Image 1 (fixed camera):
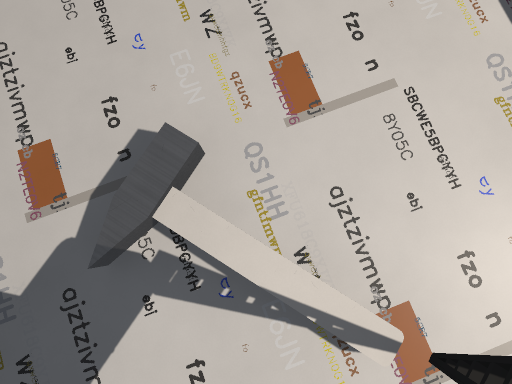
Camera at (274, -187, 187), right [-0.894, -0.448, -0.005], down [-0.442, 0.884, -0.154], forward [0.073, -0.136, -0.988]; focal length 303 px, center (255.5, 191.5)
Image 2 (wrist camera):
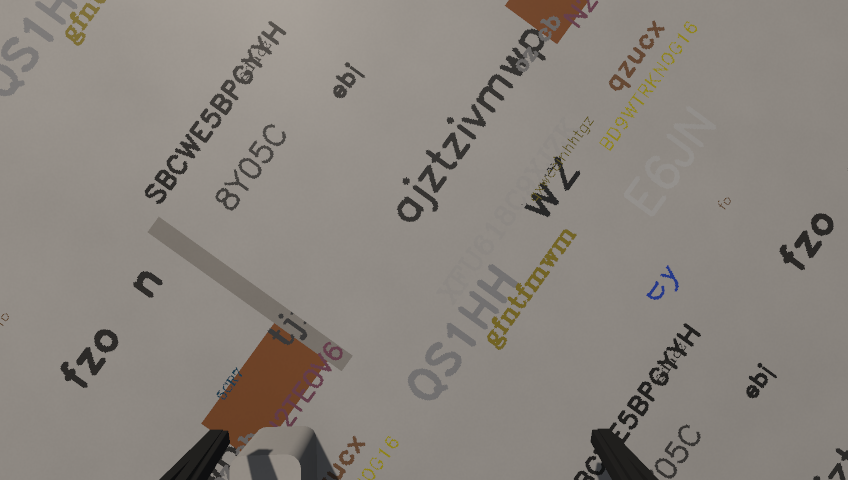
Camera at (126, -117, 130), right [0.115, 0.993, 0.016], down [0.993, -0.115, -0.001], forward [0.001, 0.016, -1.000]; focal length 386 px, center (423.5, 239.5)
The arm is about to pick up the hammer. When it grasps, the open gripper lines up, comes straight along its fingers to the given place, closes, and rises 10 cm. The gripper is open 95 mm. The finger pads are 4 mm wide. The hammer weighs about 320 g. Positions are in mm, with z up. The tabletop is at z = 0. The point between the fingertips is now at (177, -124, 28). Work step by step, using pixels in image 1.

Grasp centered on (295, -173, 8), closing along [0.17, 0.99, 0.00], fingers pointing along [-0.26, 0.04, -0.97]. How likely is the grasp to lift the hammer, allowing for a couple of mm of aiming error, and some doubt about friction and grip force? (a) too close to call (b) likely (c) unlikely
Open fingertips: (164, 314) and (263, 180)
Their height above the table: 8 mm
Way in: clear.
The fingers overlap it by 10 mm from their tips.
Width at the pads: 19 mm
Once gripped, the pads press on it head-on.
Weight: about 320 g
Center of mass: (164, 196)
The pads can hold that.
Answer: b
